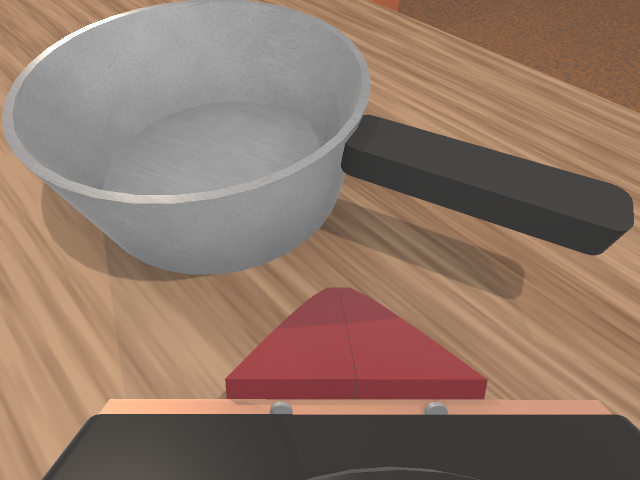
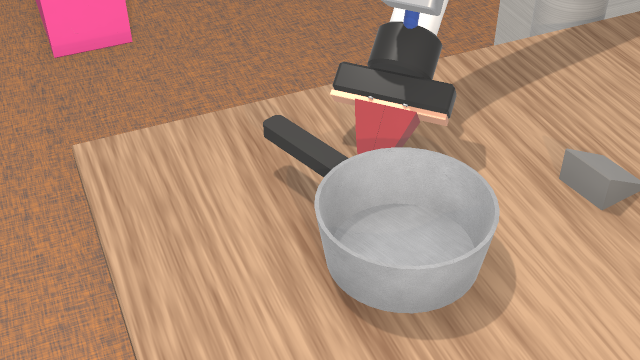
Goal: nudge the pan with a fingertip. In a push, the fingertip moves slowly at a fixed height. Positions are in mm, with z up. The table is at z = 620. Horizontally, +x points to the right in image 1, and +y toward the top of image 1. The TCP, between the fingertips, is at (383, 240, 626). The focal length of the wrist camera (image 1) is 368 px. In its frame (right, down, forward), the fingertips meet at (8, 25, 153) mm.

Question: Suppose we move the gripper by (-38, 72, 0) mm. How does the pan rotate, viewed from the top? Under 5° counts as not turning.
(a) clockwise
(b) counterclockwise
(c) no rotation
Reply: b

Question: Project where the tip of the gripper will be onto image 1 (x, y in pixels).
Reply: (262, 176)
